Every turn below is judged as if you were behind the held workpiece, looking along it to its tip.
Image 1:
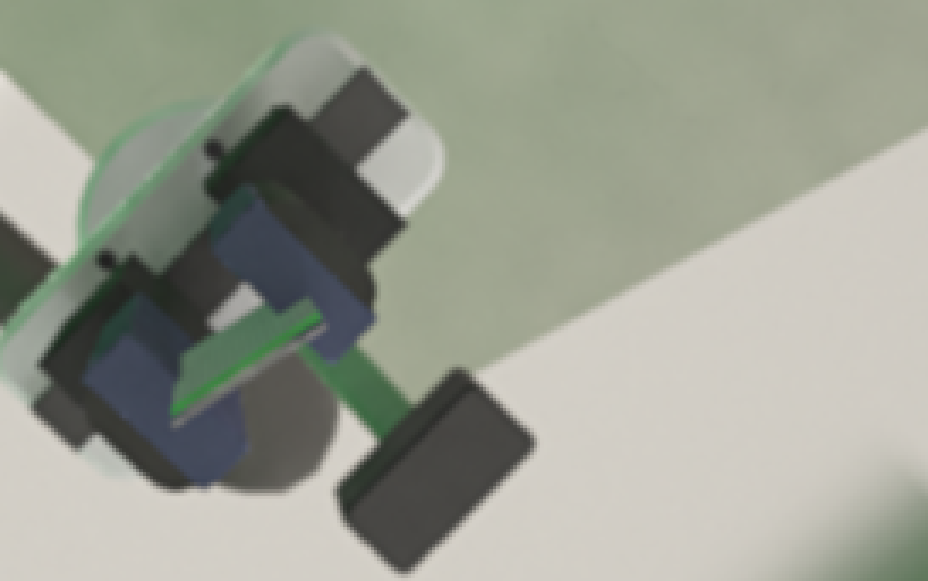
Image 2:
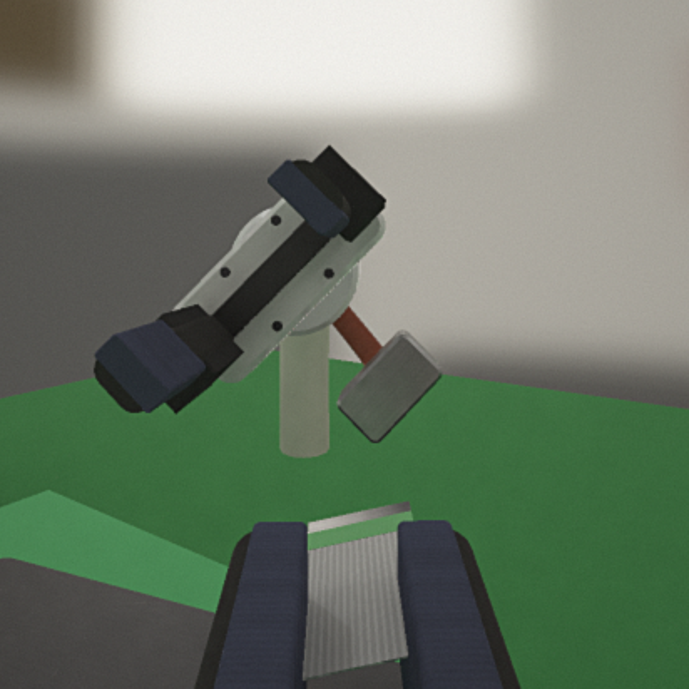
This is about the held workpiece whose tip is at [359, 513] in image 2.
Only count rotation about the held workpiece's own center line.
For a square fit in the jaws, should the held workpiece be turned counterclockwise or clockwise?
clockwise
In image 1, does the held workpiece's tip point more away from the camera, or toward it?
toward
